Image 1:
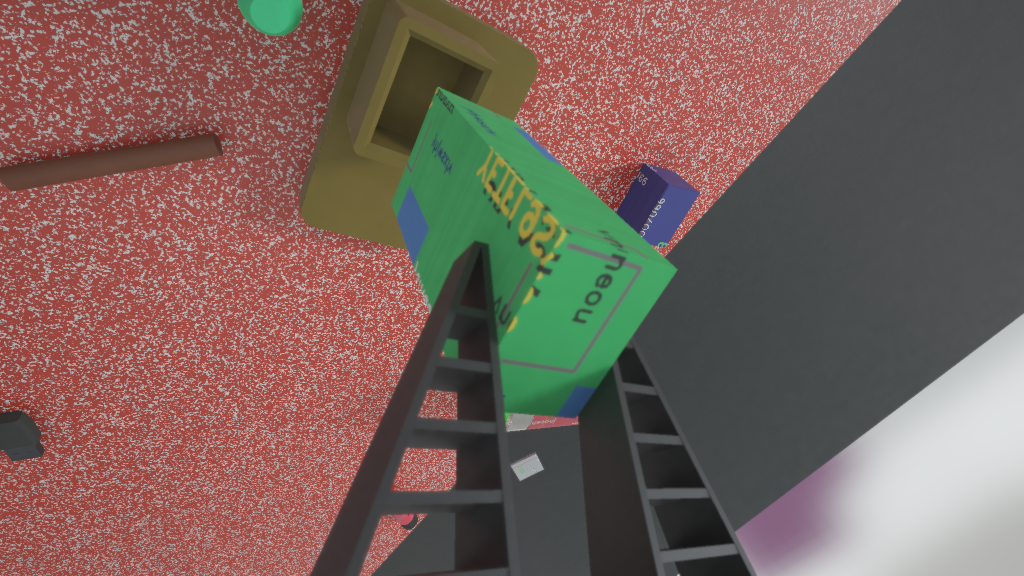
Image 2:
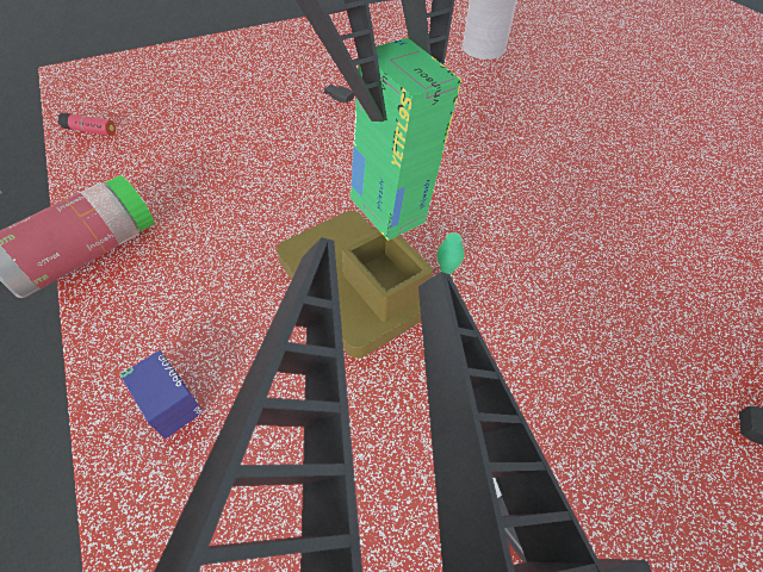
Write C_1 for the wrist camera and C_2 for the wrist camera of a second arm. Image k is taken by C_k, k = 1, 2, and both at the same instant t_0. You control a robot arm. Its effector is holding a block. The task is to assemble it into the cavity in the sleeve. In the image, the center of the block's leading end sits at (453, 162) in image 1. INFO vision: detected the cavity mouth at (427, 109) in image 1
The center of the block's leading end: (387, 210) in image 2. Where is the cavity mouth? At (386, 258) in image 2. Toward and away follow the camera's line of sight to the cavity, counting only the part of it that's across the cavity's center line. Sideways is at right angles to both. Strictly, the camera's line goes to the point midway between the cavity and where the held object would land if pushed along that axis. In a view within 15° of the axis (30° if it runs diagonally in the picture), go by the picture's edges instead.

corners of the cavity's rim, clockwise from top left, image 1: (411, 37), (485, 73), (441, 169), (370, 144)
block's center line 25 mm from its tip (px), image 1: (475, 197)
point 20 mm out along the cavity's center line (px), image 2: (387, 236)
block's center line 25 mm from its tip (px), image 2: (392, 176)
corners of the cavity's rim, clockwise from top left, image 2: (350, 248), (386, 230), (423, 268), (386, 288)
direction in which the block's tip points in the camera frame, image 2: [-0.08, 0.57, 0.81]
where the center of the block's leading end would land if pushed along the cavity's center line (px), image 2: (385, 256)
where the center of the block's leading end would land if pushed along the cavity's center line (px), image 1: (426, 113)

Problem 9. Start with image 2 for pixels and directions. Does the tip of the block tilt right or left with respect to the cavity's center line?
left

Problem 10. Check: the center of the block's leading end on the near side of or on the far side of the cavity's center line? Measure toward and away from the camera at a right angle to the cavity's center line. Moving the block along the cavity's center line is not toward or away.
far side

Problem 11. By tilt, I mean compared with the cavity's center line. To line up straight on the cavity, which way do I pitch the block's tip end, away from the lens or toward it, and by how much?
Toward the lens, 2.1°

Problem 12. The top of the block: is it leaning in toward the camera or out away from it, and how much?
In toward the camera, 2.1 degrees
